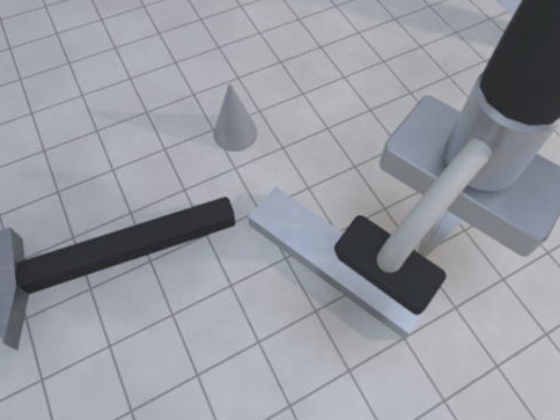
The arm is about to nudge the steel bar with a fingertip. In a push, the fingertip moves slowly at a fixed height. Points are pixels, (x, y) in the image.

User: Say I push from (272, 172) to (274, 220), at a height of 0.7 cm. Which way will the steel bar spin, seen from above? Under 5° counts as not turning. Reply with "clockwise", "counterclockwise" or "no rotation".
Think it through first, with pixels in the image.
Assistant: In the image, it goes mostly down.
The center of mass is at (336, 258).
The push's line passes left of the center of mass.
Pushing down, left of the center of mass, turns it counterclockwise.
Answer: counterclockwise
